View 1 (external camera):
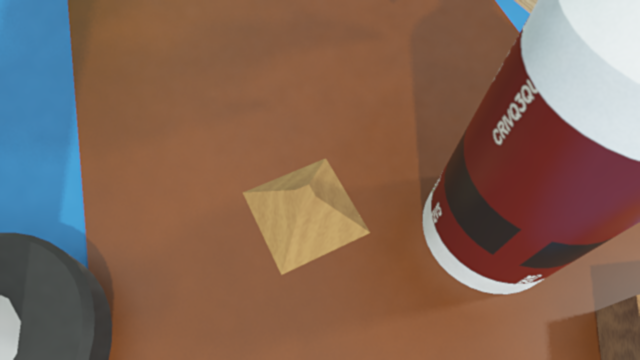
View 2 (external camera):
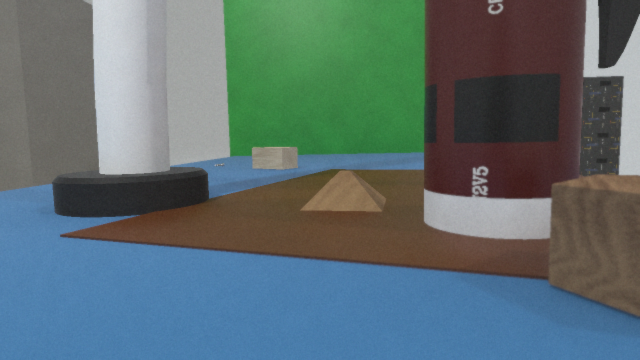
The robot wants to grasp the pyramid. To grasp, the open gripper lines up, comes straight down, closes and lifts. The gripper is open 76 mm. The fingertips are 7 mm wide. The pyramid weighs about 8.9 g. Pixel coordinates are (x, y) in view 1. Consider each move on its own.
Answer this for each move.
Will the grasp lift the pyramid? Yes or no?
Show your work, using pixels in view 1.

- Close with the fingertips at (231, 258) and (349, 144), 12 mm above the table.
Way in: clear.
The fingers overlap it by 7 mm from their tips.
They meet a corner or a slope.
That's too steep for friction to hold.
Answer: No

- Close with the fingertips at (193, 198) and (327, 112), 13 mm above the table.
Way in: clear.
Between the pads: nothing. They close 16 mm to the side of it.
Answer: No
